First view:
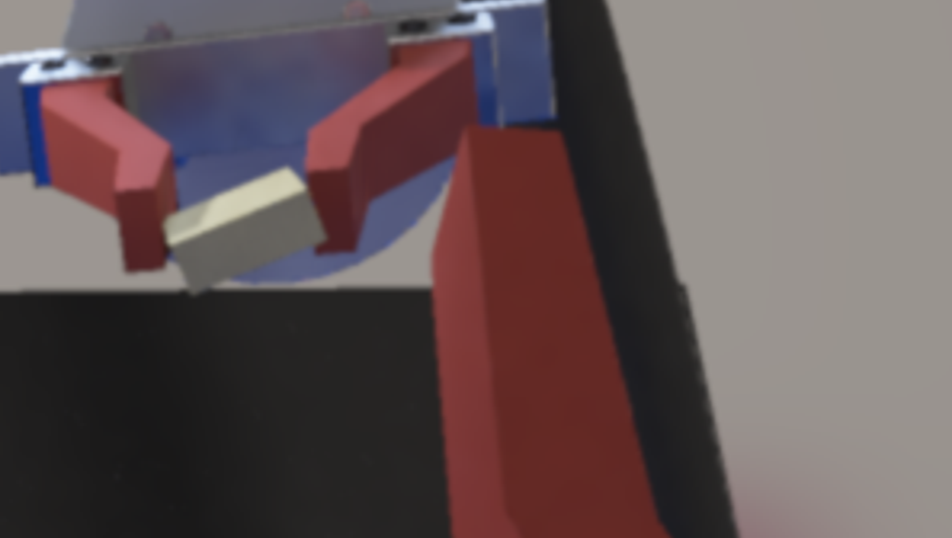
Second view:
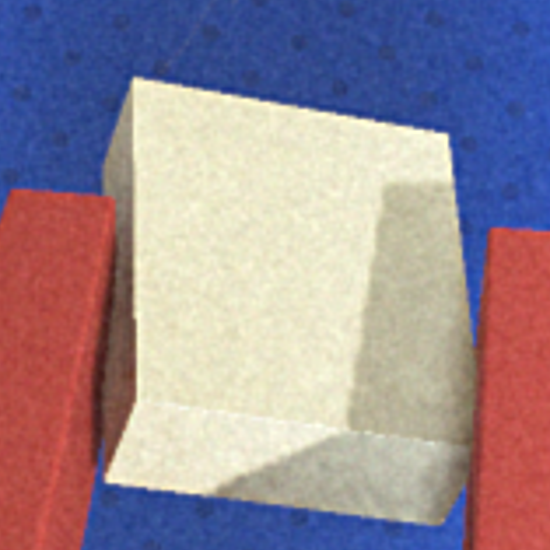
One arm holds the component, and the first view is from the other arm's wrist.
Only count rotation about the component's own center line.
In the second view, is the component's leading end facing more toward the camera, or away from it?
Away
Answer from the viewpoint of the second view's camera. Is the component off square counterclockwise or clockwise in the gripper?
Clockwise
